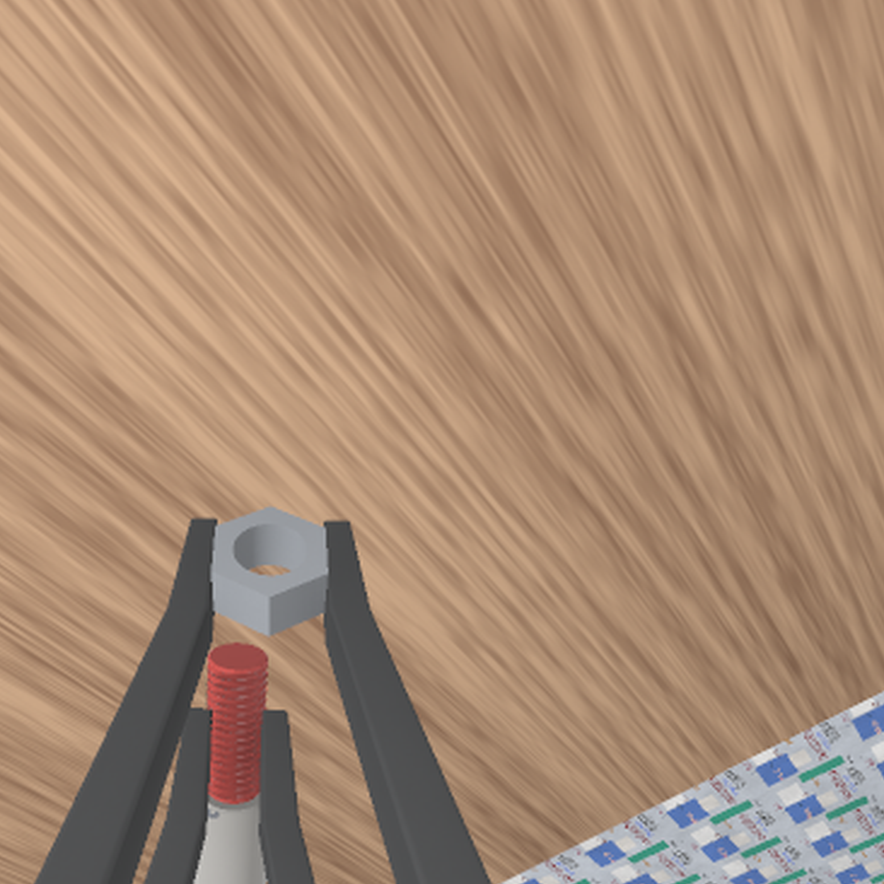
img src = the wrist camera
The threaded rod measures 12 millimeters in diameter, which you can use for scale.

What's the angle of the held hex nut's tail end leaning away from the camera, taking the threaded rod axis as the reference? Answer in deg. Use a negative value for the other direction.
-24
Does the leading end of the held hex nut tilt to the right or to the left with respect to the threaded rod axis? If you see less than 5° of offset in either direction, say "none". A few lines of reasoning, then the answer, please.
Leading end at (269, 589)
10 mm back along its center line: (270, 549)
If it were straight, that would be at (272, 537)
The difference has a component of 1.9 px to the left
At about 5.81 px/mm, that's 1.9 / 5.81 = 0.3 mm
Its tail end leans asin(0.3 / 10) = 2° that way, so its leading end points to the right
Final answer: none
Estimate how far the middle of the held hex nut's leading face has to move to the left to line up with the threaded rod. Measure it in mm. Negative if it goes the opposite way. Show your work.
Leading end at (269, 589), threaded rod at (238, 655)
Gap along the axis ≈ 15.2 mm
Pushed straight on, it lands at (265, 664)
Its miss has a component of 27.9 px to the right
Scale that way ≈ 5.29 px/mm
Offset = 27.9 / 5.29 = 5.3 mm
Final answer: +5.3
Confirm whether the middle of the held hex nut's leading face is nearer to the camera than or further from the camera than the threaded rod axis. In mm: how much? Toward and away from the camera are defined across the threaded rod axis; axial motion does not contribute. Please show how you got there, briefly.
Leading end at (269, 589), threaded rod at (238, 655)
Gap along the axis ≈ 15.2 mm
Pushed straight on, it lands at (265, 664)
Its miss has a component of 7.3 px nearer to the camera
Scale that way ≈ 2.52 px/mm
Offset = 7.3 / 2.52 = 2.9 mm
Final answer: 2.9 mm nearer
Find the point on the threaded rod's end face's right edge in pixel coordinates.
(268, 657)
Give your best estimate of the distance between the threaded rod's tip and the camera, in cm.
14.1 cm
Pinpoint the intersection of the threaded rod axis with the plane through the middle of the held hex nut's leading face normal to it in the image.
(240, 582)
